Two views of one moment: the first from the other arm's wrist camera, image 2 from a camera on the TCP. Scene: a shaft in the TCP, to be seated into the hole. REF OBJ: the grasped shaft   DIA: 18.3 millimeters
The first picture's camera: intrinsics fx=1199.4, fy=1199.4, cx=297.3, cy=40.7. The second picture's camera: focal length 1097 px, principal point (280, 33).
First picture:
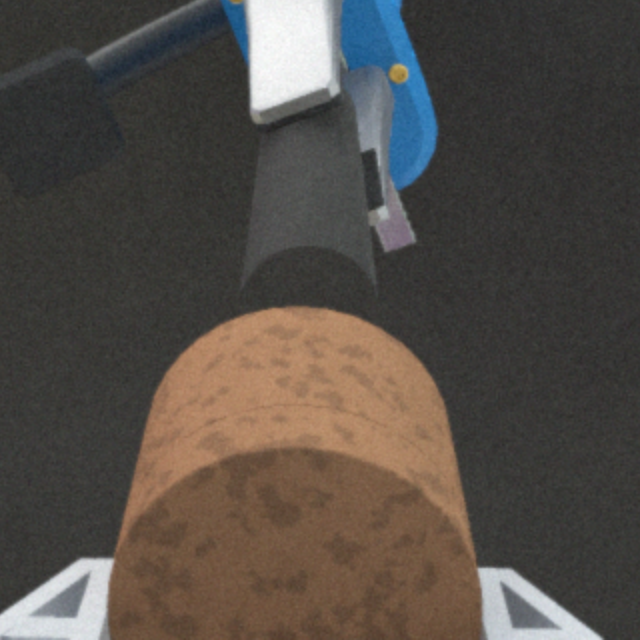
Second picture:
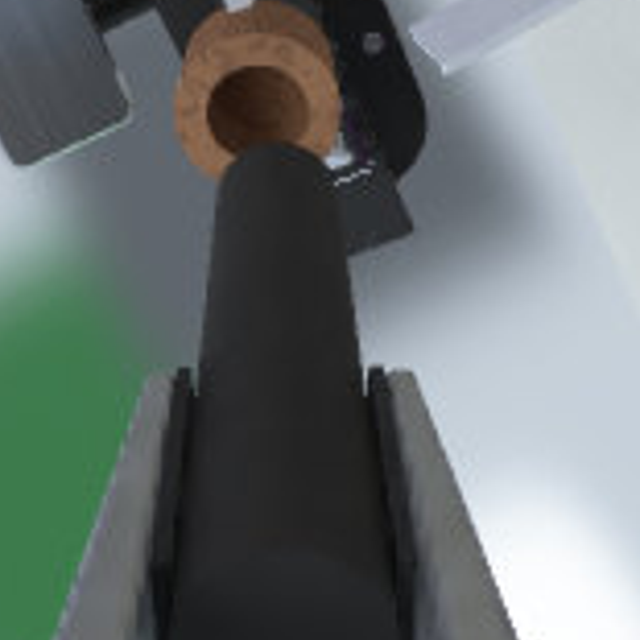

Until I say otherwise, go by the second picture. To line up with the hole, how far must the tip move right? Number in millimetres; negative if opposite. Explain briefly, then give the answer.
Tip at (277, 197), hole at (257, 114)
Gap along the axis ≈ 36.0 mm
Pushed straight in, it lands at (276, 112)
Its miss has a component of 18.5 px right
Scale that way ≈ 5.5 px/mm
Offset = 18.5 / 5.5 = 3.4 mm
Final answer: -3.4
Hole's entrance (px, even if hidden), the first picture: (297, 446)
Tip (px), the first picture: (308, 310)
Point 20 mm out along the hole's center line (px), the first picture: (300, 348)
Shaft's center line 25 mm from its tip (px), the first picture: (309, 234)
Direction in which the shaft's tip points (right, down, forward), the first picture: [-0.01, 0.24, -0.97]
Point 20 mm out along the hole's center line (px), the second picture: (256, 157)
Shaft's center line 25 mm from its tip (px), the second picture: (279, 281)
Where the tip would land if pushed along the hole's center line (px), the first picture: (307, 474)
